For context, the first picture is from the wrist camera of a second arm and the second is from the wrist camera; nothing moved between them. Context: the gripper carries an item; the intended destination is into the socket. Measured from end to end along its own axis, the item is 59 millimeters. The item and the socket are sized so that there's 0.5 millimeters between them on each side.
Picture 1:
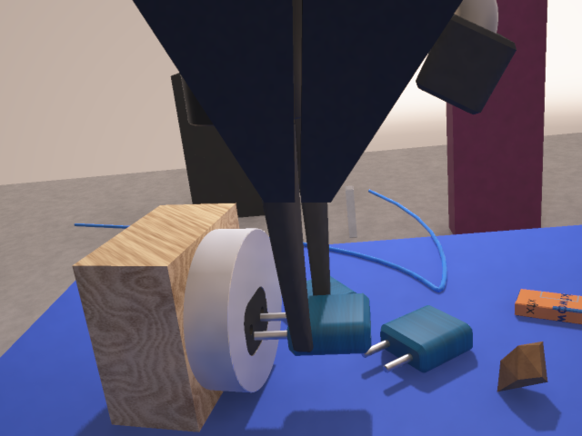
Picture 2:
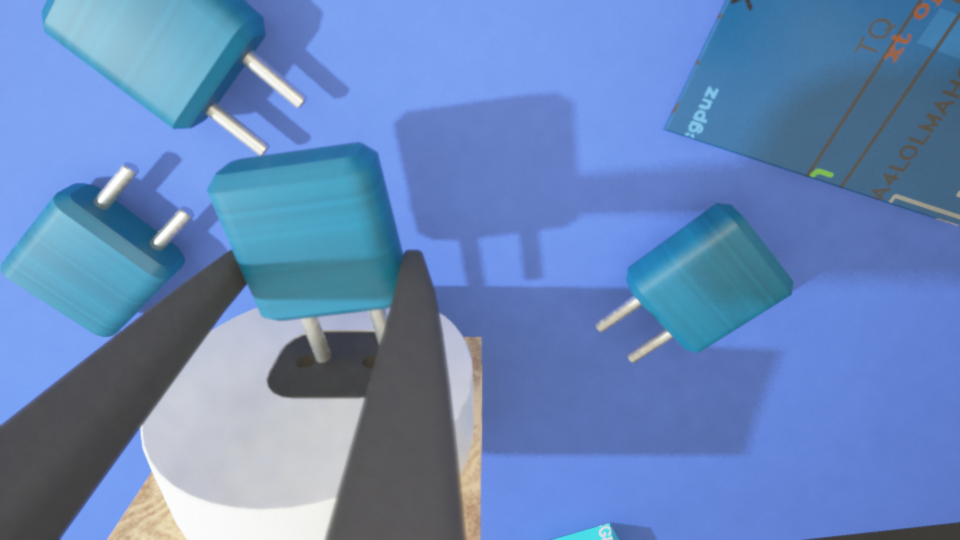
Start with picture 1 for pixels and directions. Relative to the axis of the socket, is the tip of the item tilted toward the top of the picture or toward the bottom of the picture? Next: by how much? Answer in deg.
down, 4.2°

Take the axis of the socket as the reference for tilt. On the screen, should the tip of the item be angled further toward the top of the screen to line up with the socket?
Yes

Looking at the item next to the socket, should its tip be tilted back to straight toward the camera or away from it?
Its tip should be tilted back away from the camera.

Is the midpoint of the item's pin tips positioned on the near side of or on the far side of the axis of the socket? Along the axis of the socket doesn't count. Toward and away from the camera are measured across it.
near side

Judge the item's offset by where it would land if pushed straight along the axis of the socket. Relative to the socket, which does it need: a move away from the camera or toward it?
away

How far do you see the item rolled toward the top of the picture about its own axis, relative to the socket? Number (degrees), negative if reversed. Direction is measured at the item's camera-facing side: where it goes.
0.0

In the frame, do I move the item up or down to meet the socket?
up
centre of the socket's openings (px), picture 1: (256, 320)
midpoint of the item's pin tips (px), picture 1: (257, 326)
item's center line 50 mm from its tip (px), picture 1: (353, 322)
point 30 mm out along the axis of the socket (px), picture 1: (311, 322)
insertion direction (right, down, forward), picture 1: [-0.96, 0.02, 0.26]
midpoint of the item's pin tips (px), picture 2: (356, 355)
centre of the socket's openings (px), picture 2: (338, 361)
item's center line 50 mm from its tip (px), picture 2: (302, 193)
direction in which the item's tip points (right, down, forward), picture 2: [0.14, 0.86, 0.49]
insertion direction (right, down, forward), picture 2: [0.00, 0.87, 0.50]
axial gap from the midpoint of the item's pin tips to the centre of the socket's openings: 2 mm
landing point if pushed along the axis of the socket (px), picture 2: (357, 359)
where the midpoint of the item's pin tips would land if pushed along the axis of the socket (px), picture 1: (254, 326)
